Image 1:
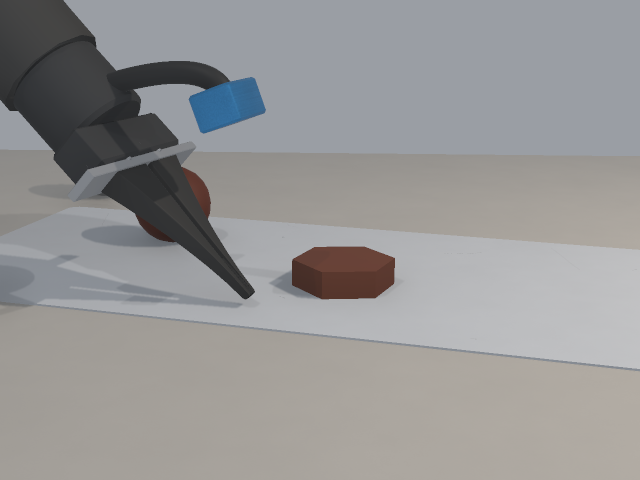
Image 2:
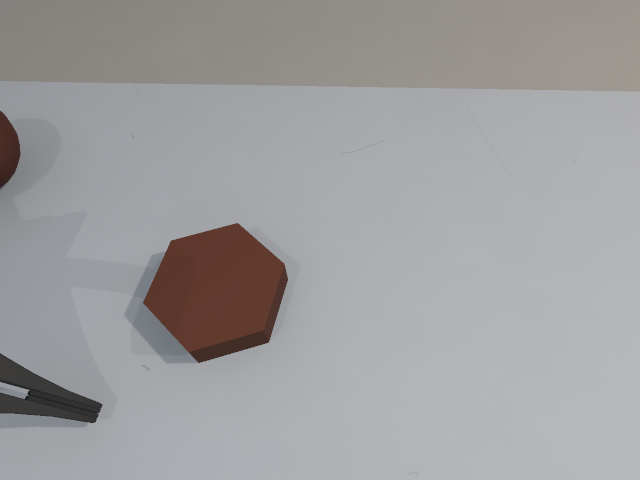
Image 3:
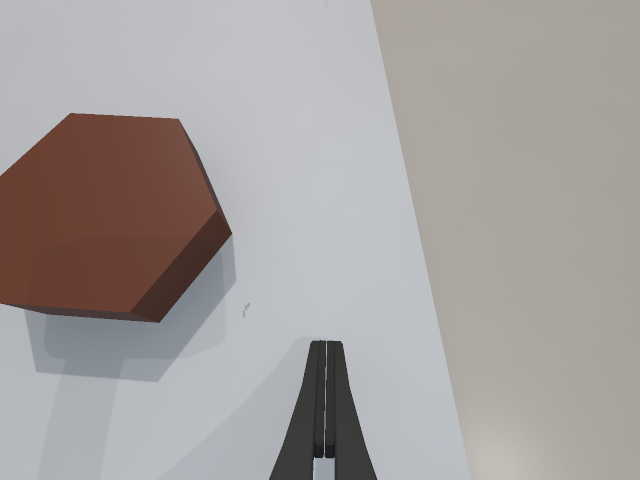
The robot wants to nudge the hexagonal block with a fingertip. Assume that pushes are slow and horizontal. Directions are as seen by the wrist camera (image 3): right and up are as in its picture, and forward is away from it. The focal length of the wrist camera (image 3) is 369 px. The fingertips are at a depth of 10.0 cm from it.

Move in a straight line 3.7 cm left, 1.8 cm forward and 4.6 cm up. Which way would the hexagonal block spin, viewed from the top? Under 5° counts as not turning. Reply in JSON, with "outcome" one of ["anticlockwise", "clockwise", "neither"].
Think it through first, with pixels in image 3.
The push goes from (326, 346) to (208, 188).
In image 3, it goes mostly up.
The center of mass is at (113, 215). Projected to the push's height, it's at (117, 218).
The push's line passes right of the center of mass.
Pushing up, right of the center of mass, turns it counterclockwise.
Answer: {"outcome": "anticlockwise"}
